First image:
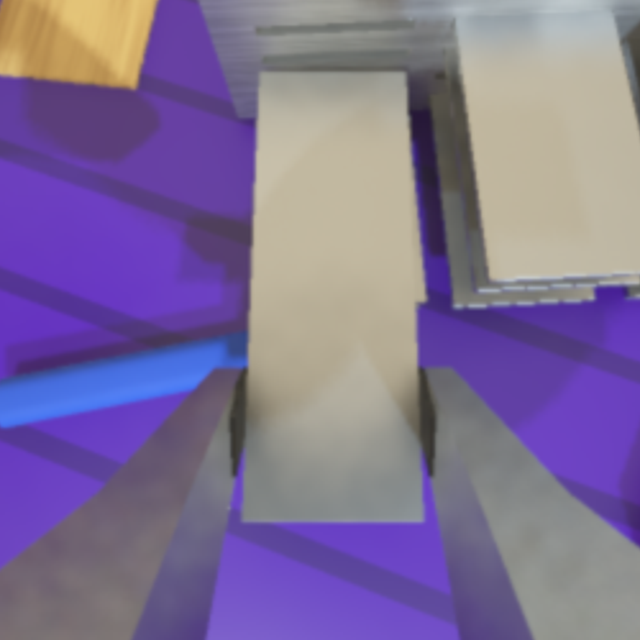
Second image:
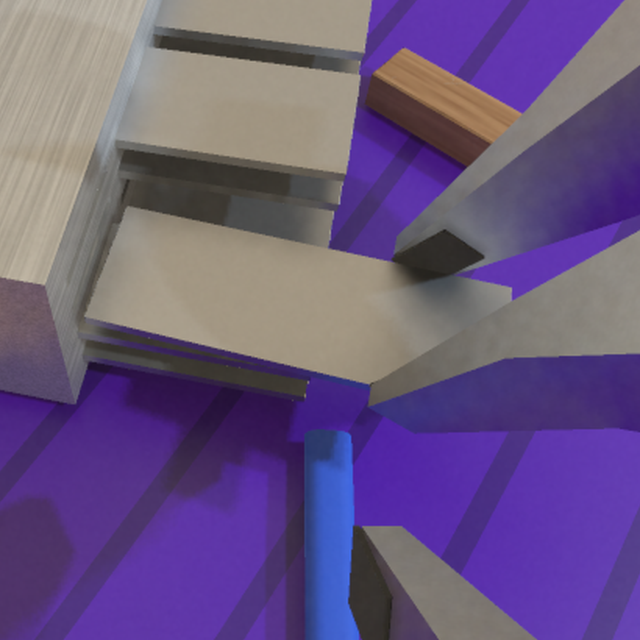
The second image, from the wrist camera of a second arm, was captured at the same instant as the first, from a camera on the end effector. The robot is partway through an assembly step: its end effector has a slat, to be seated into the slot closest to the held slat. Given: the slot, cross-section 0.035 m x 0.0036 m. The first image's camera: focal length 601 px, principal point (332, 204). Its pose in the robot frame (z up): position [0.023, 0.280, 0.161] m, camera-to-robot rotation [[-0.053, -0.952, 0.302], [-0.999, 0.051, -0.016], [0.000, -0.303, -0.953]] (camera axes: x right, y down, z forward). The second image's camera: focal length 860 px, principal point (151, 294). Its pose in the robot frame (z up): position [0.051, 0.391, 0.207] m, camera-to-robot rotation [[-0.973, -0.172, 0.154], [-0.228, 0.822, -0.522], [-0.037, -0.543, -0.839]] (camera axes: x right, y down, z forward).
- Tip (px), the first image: (332, 74)
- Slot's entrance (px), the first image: (335, 56)
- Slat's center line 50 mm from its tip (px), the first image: (332, 284)
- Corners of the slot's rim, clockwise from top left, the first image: (261, 55), (410, 48), (408, 57), (262, 64)
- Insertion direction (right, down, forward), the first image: [-0.05, -0.95, 0.30]
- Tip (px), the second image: (106, 262)
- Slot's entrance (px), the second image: (92, 252)
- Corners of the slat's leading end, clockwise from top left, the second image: (126, 205), (127, 212), (84, 322), (83, 316)
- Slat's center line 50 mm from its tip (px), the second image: (307, 307)
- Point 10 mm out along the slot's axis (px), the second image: (131, 259)
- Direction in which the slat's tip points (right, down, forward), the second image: [-0.96, -0.22, 0.17]
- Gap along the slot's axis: 3.7 mm
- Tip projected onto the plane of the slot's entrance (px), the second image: (92, 259)
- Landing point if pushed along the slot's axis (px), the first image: (331, 61)

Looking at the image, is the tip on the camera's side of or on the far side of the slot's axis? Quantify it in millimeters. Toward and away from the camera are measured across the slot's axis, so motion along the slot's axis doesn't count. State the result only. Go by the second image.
Far side, 1.0 mm

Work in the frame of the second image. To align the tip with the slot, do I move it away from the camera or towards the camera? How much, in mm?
Towards, 1.0 mm

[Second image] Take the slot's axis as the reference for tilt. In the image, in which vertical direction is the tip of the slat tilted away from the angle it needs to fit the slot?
Up

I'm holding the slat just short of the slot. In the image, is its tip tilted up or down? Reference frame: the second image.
Up

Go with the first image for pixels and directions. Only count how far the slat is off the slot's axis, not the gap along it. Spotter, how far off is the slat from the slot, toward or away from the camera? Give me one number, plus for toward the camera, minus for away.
-1.9 mm

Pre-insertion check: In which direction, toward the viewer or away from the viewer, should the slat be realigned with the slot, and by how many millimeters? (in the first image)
Toward the viewer, 1.9 mm

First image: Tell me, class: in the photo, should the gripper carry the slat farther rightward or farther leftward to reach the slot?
It should carry it farther rightward.

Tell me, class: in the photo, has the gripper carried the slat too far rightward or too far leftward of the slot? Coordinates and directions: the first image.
It has carried it too far leftward.
